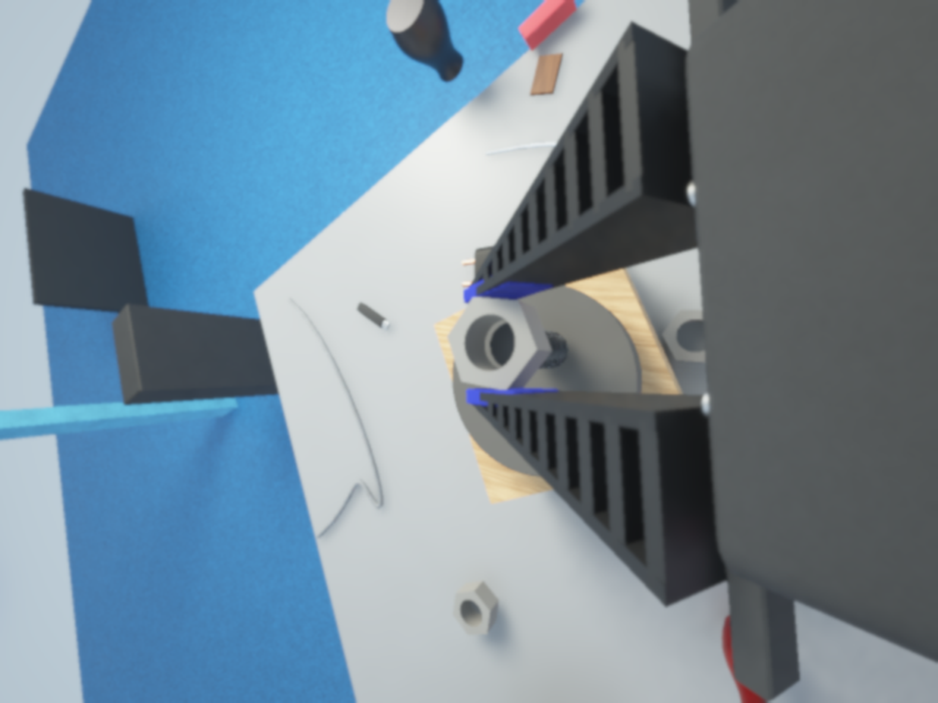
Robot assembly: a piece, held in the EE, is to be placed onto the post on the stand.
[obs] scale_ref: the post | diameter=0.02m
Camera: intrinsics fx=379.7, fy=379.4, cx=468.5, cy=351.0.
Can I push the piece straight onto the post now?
Yes. It's lined up and straight, so slide it straight on.
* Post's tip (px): [510, 345]
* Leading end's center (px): [507, 344]
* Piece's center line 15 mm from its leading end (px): [491, 342]
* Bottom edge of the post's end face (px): [507, 367]
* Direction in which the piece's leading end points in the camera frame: [0.50, 0.03, 0.87]
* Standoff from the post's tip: 2 mm
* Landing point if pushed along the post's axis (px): [509, 344]
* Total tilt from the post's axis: 1 deg
